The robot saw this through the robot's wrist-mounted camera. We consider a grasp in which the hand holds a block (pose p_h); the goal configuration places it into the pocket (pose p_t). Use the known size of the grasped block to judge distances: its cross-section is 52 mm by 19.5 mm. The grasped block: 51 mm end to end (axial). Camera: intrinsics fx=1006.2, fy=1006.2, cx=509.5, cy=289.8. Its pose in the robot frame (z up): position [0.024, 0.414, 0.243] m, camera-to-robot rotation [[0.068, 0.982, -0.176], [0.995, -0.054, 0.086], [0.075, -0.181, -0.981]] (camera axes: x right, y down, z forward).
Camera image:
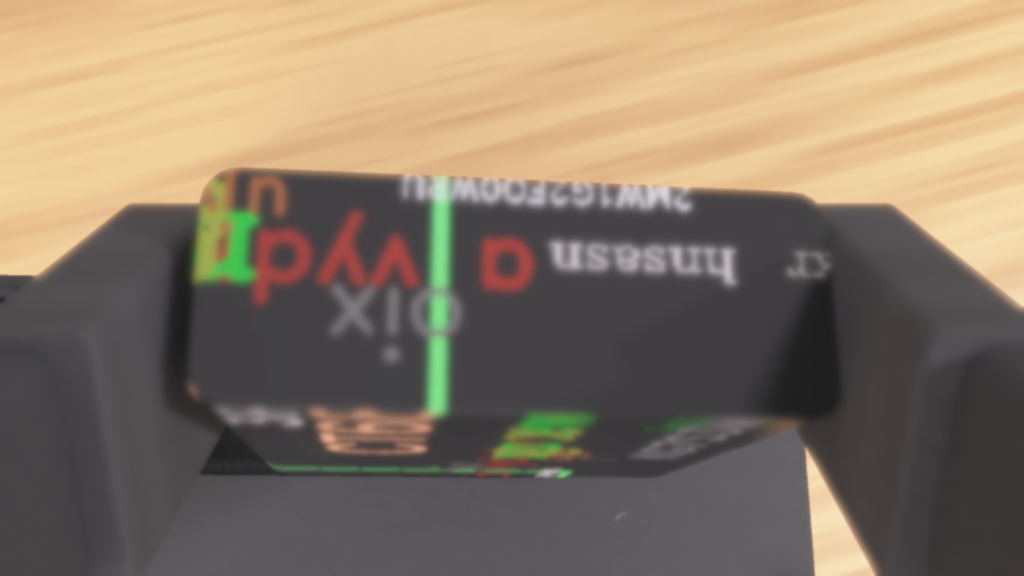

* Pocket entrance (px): (368, 398)
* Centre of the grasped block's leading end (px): (474, 399)
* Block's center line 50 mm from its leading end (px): (524, 297)
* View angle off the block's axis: 11 deg
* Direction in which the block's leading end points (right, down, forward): [-0.12, 0.27, 0.96]
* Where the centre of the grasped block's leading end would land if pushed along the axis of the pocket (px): (470, 414)

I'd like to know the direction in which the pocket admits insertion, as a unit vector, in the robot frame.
[0.09, -0.01, -1.00]

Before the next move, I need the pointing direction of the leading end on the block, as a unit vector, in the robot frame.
[0.09, -0.05, -0.99]

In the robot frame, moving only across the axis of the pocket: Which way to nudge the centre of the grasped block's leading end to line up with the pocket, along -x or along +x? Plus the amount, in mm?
-x, 3.2 mm

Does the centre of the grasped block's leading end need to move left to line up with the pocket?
Yes

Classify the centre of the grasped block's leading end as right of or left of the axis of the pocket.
Right

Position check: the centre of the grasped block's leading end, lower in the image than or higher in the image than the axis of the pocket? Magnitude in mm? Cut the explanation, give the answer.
Lower, 2.1 mm

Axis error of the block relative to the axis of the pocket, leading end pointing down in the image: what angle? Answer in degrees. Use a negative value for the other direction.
0

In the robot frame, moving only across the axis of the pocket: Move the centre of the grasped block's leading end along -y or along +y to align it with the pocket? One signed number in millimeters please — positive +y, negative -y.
-14.1

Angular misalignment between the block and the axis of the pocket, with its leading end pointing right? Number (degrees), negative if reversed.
-2
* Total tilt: 2 deg
